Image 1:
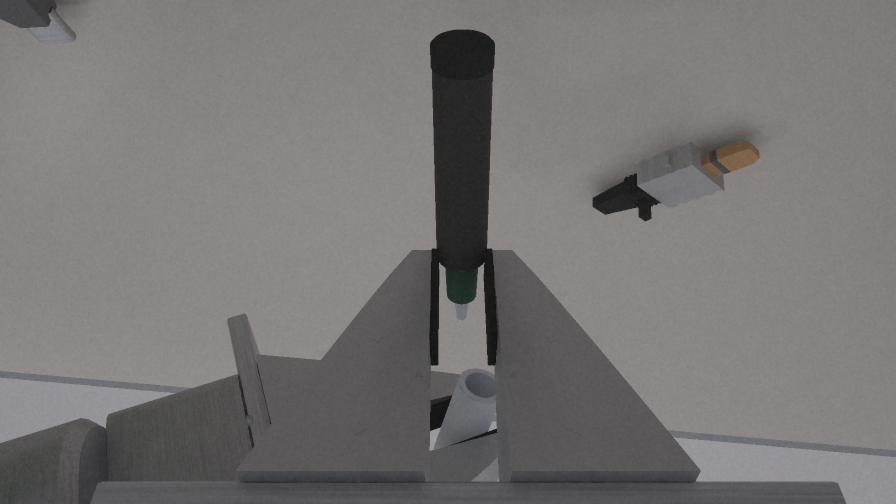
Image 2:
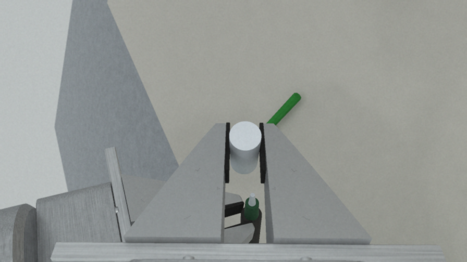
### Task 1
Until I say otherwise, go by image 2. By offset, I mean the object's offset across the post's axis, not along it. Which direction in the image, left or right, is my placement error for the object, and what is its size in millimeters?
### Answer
Left, 4.8 mm
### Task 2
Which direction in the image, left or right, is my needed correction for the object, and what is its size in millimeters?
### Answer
Right, 4.8 mm
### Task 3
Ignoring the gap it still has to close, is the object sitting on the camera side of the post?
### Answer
No
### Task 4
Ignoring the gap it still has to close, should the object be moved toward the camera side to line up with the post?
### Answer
Yes
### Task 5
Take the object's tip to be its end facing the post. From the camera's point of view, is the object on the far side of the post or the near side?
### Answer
The far side
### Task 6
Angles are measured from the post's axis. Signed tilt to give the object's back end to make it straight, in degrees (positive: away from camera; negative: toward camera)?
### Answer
+16°
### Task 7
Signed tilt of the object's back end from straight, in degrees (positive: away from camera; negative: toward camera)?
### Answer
-16°
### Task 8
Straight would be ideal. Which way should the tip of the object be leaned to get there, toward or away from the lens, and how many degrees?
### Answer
Toward the lens, 16°
